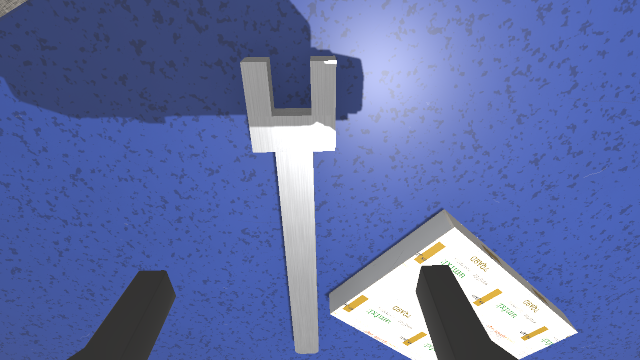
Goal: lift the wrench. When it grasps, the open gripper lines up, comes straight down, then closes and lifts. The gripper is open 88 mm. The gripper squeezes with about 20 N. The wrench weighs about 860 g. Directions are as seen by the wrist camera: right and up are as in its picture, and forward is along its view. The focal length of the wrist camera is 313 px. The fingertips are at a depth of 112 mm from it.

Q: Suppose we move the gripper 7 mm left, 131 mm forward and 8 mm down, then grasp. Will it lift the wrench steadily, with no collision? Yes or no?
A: Yes
